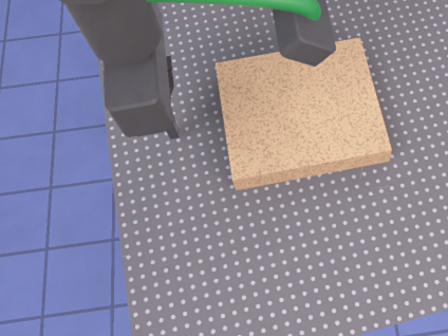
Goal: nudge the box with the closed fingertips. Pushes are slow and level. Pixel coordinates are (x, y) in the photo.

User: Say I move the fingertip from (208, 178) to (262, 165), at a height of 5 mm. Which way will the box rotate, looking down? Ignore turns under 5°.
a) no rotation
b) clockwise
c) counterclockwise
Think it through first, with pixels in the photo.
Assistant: In the photo, it goes mostly right.
The center of mass is at (300, 111).
The push's line passes below the center of mass.
Pushing right, below the center of mass, turns it counterclockwise.
Answer: c
